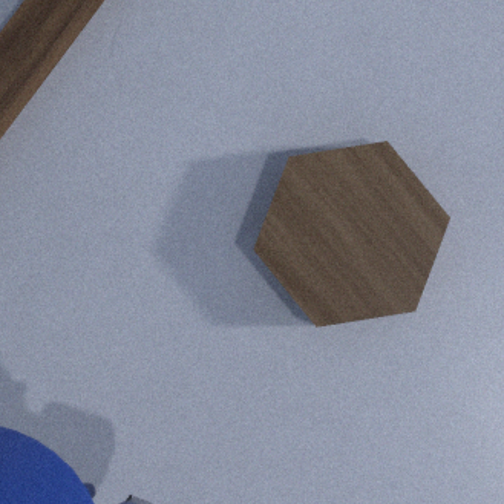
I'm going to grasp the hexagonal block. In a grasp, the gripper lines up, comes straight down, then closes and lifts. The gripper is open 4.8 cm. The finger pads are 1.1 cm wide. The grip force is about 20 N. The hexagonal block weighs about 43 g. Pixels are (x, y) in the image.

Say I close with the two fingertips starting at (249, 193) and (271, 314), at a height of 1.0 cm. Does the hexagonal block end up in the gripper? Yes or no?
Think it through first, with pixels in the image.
Way in: clear.
The fingers overlap it by 0.9 cm from their tips.
They meet a corner or a slope.
That's too steep for friction to hold.
Answer: No
